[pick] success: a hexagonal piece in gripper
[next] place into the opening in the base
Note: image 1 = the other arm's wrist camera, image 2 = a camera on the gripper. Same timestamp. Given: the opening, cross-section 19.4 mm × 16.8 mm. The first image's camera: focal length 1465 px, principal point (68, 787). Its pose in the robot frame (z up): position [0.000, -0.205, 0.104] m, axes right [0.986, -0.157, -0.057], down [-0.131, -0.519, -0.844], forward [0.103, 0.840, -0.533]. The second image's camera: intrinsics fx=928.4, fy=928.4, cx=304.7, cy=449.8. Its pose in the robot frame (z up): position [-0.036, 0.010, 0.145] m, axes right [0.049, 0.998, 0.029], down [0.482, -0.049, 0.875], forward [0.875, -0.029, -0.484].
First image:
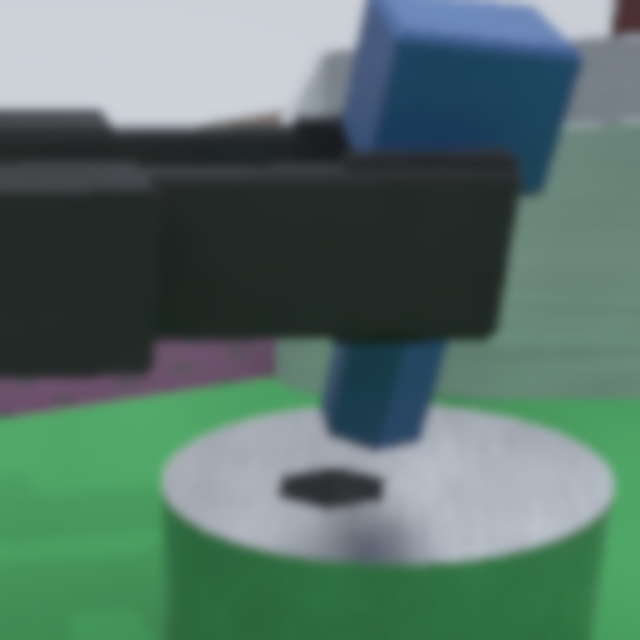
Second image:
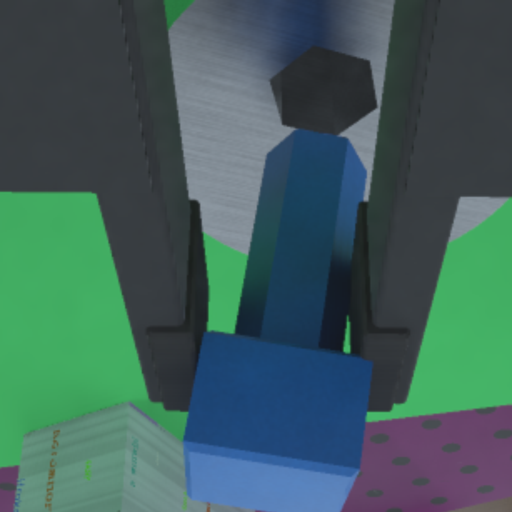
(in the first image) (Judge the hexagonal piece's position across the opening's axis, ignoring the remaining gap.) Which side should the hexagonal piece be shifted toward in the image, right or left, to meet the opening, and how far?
Left, 5.3 mm
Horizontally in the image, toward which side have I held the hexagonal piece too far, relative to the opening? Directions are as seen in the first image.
The right.
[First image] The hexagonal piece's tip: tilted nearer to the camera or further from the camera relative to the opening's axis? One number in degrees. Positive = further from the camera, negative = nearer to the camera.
+6.8
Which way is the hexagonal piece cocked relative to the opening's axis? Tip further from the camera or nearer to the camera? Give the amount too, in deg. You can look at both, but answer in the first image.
further, 6.8°
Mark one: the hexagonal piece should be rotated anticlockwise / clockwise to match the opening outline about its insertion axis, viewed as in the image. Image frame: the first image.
clockwise
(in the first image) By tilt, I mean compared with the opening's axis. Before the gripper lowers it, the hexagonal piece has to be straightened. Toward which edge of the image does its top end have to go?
Left
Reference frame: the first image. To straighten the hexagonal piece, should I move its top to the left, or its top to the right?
Top to the left
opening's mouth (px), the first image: (331, 487)
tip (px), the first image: (368, 429)
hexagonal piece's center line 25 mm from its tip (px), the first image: (407, 273)
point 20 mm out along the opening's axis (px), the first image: (336, 363)
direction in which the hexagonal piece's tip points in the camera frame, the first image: [-0.10, 0.75, 0.65]
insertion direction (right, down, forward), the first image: [0.06, 0.84, 0.53]
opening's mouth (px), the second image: (324, 93)
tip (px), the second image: (317, 158)
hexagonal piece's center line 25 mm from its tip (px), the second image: (297, 286)
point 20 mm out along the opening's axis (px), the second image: (329, 181)
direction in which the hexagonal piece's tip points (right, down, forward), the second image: [0.13, -0.93, 0.35]
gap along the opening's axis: 9.5 mm
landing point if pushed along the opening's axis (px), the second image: (315, 118)
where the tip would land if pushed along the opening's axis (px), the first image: (365, 487)
